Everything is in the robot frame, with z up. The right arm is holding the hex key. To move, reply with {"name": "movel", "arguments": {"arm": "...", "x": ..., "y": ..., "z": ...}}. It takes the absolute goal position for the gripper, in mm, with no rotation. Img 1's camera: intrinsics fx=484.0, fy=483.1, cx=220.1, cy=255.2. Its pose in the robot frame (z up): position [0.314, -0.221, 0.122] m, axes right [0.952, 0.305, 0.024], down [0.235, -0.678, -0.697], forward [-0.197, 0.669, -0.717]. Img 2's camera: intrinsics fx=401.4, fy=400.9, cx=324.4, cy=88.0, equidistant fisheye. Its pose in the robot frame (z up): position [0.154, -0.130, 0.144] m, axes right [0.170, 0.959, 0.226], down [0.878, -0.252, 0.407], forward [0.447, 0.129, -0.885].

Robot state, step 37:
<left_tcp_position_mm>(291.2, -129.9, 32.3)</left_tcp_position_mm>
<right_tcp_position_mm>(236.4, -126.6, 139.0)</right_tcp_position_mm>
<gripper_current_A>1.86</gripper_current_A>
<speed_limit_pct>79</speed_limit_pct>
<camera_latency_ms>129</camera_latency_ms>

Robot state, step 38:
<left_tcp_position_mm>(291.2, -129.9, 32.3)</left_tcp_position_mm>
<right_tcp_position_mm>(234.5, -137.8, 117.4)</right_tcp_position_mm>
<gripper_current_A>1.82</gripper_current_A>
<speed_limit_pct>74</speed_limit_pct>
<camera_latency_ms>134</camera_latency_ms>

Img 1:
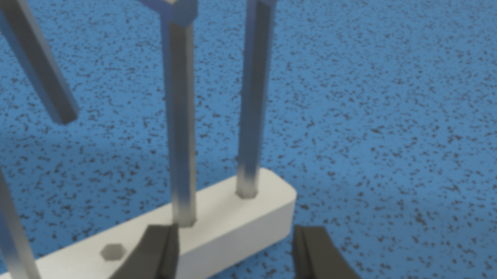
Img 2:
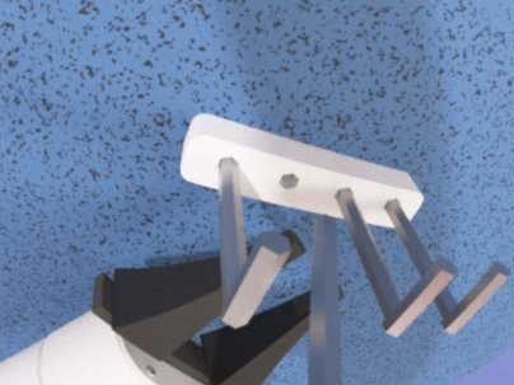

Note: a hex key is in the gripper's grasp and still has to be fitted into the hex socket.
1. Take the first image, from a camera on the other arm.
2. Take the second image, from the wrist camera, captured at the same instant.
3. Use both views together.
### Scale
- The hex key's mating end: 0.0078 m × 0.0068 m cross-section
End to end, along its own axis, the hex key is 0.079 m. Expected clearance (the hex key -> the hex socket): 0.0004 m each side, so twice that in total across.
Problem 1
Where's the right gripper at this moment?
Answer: (234.5, -137.8, 117.4)
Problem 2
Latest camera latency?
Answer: 134 ms
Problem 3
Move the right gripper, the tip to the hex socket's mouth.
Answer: {"name": "movel", "arguments": {"arm": "right", "x": 245.7, "y": -145.5, "z": 78.6}}
